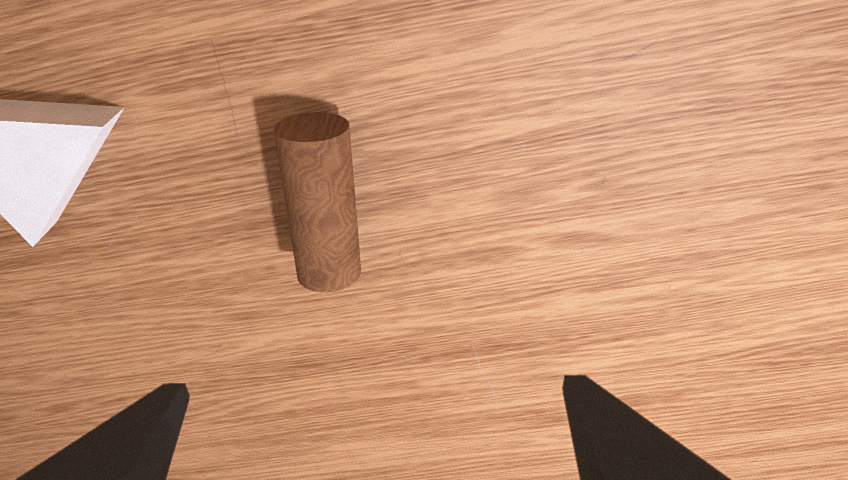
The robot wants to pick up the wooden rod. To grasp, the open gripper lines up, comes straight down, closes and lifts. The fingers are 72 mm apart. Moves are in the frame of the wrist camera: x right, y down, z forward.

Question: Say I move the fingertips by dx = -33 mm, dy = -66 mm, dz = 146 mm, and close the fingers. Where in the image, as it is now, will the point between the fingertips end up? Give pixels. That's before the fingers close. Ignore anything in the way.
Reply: (327, 154)

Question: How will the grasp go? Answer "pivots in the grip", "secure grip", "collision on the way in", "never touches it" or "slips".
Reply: secure grip
